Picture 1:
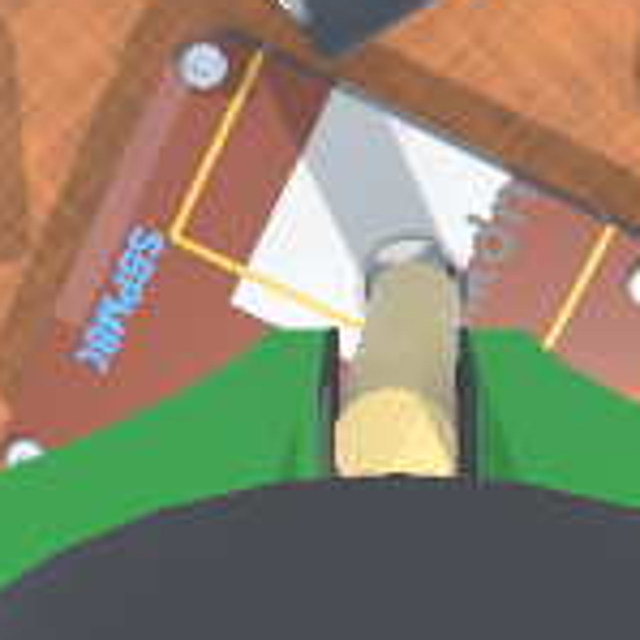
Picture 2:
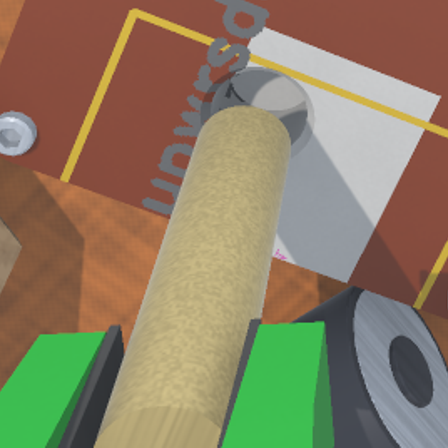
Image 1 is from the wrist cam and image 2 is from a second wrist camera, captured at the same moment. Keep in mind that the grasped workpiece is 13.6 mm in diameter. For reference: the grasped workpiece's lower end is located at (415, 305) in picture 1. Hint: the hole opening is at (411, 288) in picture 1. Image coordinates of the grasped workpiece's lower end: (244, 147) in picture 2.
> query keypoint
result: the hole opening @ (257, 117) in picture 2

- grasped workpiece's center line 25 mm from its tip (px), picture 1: (407, 359)
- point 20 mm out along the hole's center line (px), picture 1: (413, 324)
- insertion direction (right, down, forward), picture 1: [-0.04, -0.18, 0.98]
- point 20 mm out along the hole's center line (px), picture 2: (230, 198)
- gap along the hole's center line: 8.6 mm
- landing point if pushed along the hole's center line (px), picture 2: (254, 115)
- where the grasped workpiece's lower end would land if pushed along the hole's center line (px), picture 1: (414, 291)
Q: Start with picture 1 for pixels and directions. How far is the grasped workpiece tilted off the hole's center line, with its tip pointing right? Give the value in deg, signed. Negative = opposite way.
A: +3
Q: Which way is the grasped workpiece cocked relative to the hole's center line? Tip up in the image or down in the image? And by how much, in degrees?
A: 1 degree up
